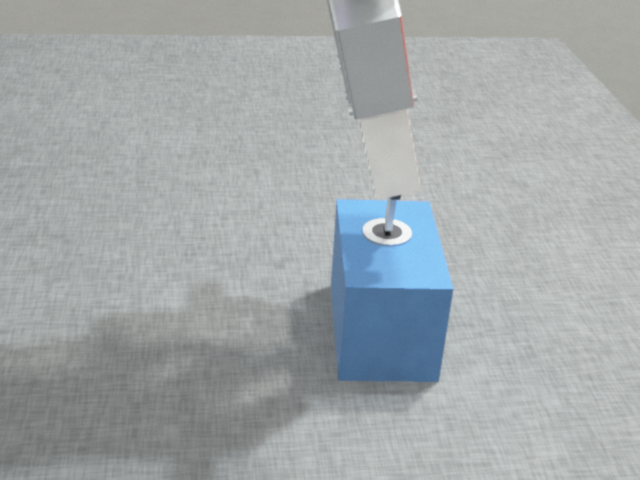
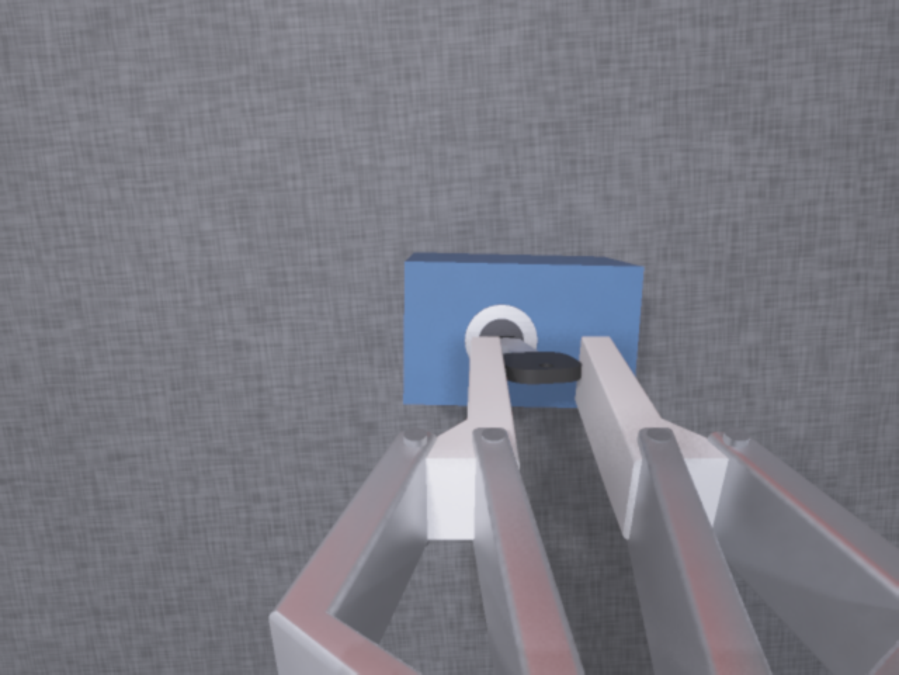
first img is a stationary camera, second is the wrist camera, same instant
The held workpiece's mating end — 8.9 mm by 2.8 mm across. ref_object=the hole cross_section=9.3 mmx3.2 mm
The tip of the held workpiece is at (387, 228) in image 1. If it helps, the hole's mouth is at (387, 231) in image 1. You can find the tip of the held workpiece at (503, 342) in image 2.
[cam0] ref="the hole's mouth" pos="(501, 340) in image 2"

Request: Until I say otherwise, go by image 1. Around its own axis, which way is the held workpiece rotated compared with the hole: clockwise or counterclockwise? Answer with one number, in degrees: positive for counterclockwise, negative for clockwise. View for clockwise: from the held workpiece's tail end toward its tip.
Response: 1.3
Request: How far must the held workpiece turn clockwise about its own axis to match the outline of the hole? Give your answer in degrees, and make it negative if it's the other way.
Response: 1.3
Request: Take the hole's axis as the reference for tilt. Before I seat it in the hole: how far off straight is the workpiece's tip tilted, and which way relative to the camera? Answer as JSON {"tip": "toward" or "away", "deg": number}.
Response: {"tip": "away", "deg": 10.9}
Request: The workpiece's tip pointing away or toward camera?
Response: away
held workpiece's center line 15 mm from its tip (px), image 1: (390, 205)
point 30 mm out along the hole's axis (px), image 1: (393, 176)
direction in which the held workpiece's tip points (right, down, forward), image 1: [-0.05, 0.73, 0.69]
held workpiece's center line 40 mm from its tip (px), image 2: (545, 372)
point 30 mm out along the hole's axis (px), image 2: (509, 361)
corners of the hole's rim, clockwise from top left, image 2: (487, 335), (515, 336), (515, 346), (486, 345)
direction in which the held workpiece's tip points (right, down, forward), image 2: [-0.19, -0.19, 0.96]
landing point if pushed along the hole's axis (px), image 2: (503, 341)
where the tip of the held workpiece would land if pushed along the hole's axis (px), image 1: (387, 231)
